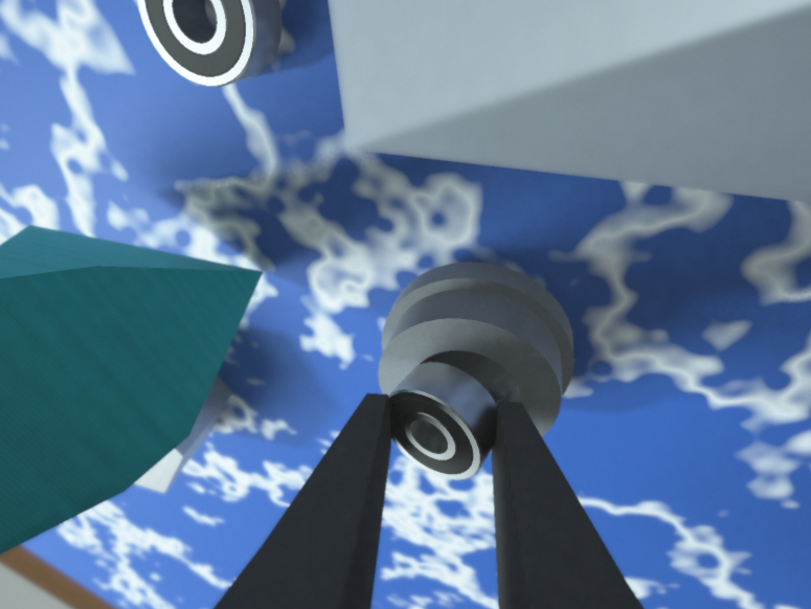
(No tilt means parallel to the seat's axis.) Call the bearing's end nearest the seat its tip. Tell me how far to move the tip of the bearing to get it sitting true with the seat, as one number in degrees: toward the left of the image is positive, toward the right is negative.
17°
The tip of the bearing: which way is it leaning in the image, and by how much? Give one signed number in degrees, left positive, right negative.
-17°
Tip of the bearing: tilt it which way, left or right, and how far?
17° to the left
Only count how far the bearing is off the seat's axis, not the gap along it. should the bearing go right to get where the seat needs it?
yes
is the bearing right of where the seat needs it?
no
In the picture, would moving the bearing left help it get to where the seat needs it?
No
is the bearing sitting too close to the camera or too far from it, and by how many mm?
too far from the camera, 0.9 mm
